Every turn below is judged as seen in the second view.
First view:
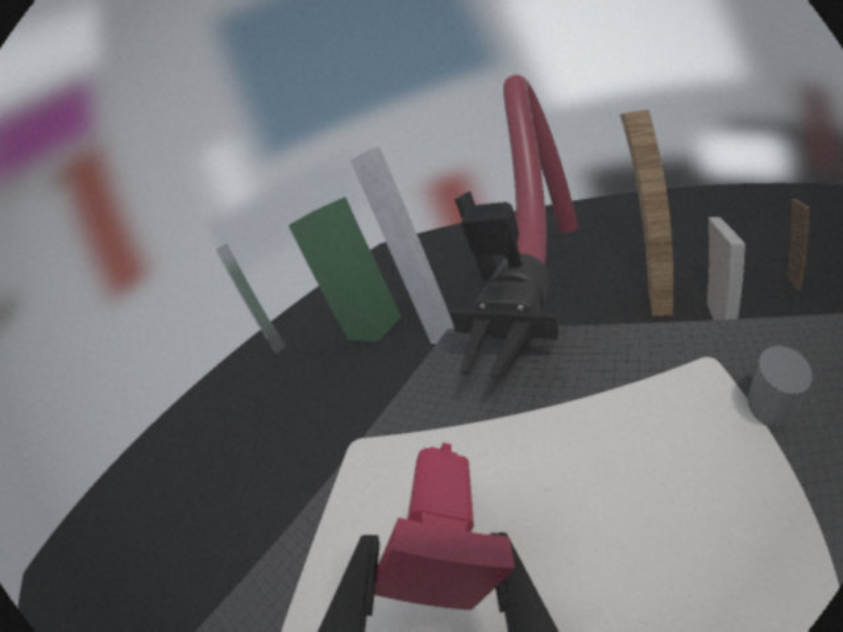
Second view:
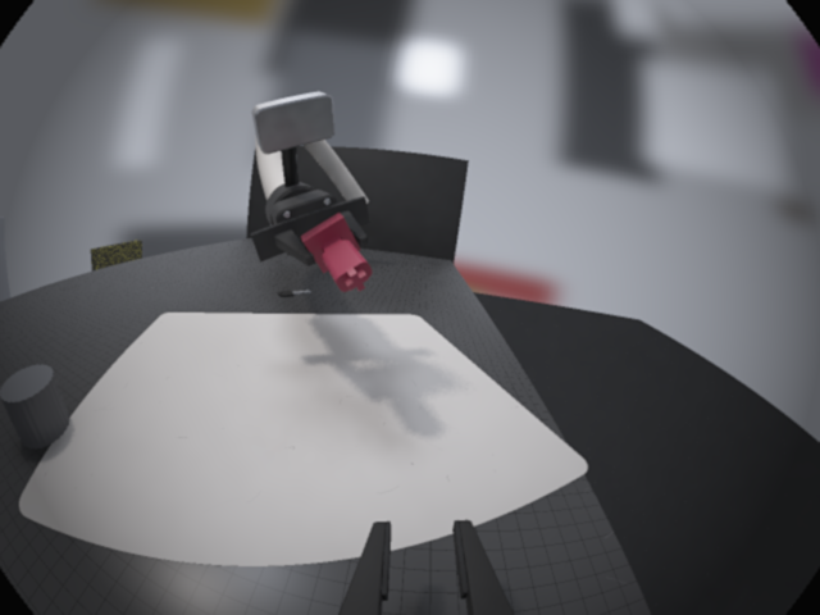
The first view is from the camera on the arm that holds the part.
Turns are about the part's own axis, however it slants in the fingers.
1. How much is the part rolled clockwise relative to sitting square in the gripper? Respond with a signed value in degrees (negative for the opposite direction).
-16

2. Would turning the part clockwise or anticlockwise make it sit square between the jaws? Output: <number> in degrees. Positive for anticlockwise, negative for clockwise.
-16
